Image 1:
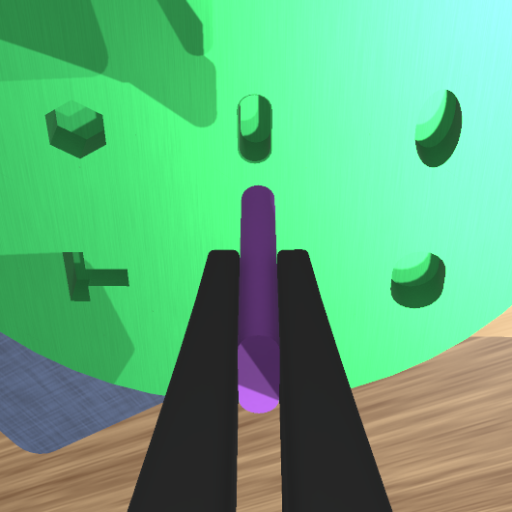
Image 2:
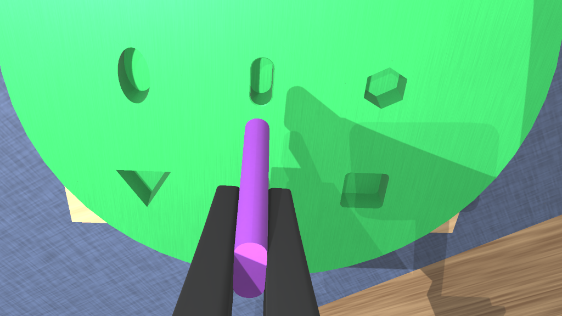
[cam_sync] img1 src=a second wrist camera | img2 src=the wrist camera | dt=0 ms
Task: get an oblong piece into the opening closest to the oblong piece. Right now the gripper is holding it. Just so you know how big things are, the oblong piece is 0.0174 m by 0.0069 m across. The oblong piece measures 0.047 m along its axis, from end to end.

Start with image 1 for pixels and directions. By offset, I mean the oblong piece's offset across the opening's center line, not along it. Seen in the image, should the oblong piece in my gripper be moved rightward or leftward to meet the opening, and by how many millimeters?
Leftward, 1.7 mm
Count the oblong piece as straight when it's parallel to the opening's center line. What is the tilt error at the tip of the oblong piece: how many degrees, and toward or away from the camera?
2° away from the camera
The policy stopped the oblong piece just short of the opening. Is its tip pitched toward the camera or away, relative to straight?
Its tip is pitched away from the camera.
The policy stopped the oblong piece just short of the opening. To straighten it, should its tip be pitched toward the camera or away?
Its tip should be pitched toward the camera.
